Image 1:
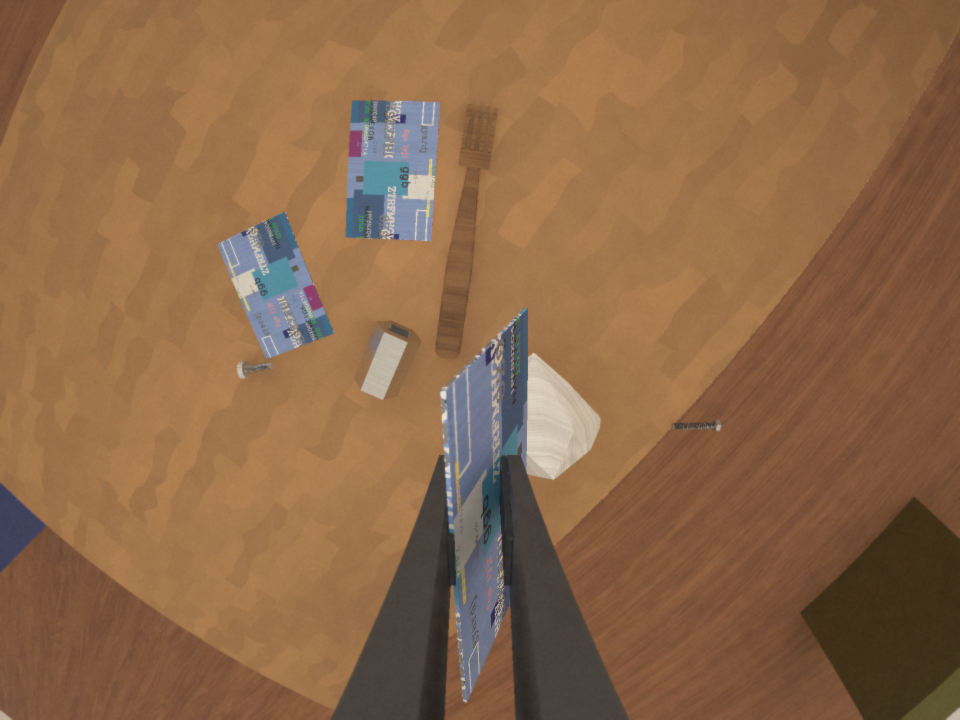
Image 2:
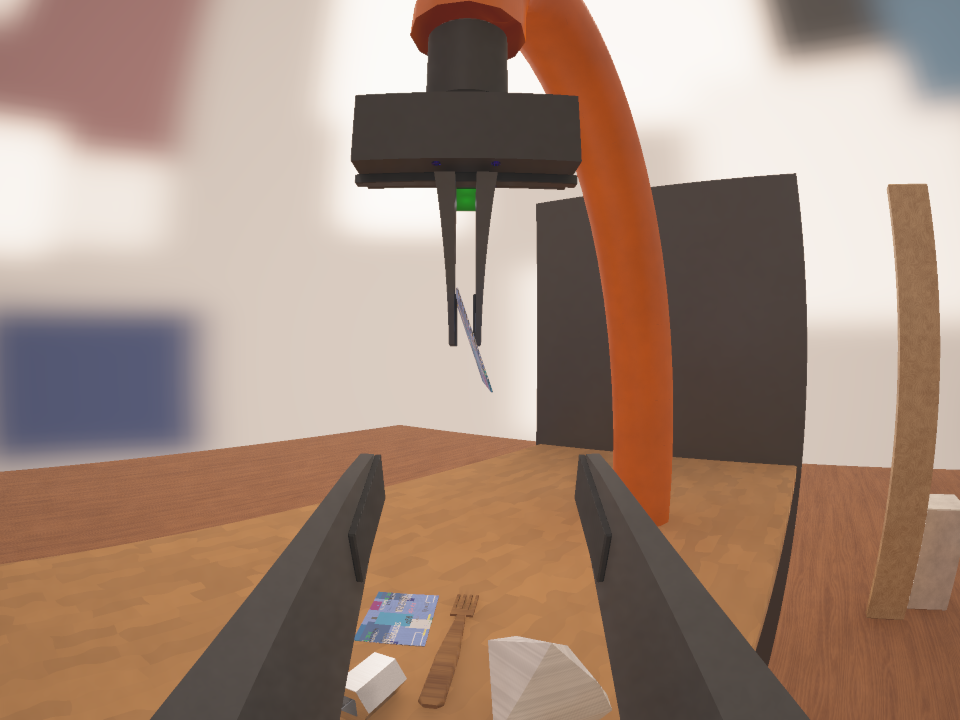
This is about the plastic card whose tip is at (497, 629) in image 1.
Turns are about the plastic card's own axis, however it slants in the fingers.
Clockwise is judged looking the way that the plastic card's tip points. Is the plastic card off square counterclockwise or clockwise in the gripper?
Clockwise
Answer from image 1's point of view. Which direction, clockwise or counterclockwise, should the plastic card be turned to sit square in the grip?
Counterclockwise
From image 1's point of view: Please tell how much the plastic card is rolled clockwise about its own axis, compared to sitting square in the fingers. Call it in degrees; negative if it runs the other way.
19
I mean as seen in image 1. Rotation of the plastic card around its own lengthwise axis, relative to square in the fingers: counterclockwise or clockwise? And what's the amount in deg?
Clockwise, 19°
